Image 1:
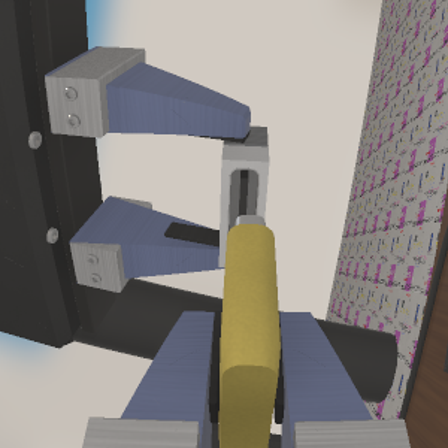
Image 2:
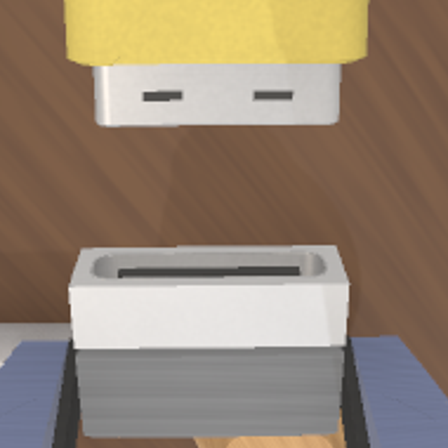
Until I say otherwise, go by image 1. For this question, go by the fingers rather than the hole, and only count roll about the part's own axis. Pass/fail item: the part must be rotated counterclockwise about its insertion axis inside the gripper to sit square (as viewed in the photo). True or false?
True

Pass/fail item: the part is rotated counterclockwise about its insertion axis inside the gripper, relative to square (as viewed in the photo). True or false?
False

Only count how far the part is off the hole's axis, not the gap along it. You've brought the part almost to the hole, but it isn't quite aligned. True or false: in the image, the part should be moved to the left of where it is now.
True

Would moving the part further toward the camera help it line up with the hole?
Yes

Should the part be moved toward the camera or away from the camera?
toward the camera

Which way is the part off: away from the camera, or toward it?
away
